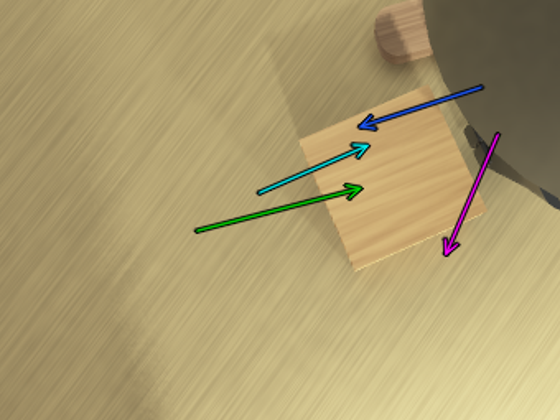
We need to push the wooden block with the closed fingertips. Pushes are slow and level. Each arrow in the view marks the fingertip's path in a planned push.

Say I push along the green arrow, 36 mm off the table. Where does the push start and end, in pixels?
From (196, 230) to (360, 188)

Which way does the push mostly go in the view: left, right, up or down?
right

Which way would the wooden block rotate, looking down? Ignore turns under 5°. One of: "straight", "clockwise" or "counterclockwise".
straight
